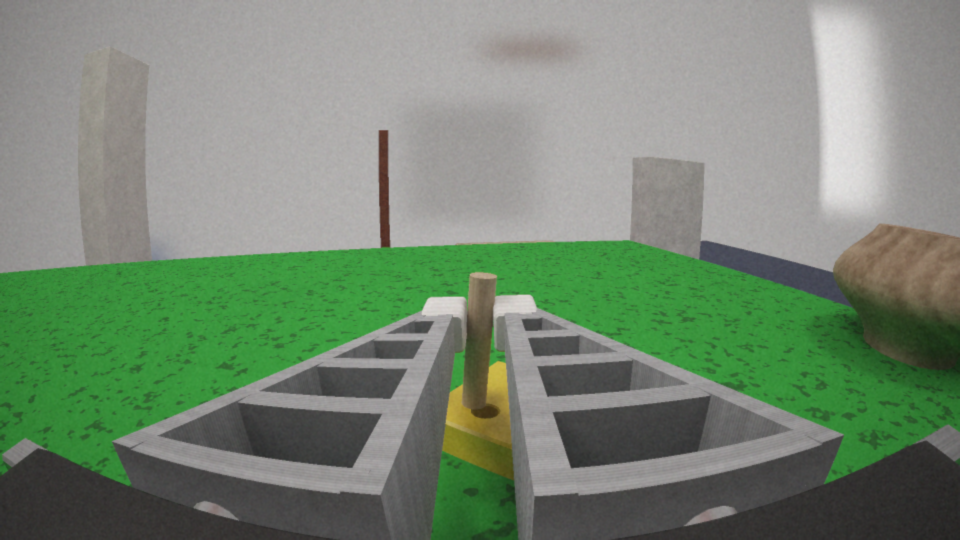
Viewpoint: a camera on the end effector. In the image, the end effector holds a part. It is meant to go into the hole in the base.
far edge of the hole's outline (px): (485, 404)
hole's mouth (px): (485, 410)
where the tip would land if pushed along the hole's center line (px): (473, 404)
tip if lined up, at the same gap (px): (485, 409)
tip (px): (473, 403)
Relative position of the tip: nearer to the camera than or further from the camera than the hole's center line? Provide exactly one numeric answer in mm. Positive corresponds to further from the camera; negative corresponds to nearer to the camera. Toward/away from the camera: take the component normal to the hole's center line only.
3
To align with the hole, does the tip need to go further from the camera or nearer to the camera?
nearer
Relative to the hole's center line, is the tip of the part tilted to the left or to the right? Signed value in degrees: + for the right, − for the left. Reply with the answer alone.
-4
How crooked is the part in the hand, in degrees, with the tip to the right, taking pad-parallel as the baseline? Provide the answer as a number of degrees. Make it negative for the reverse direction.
-6
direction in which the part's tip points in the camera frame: [-0.07, 0.98, 0.21]
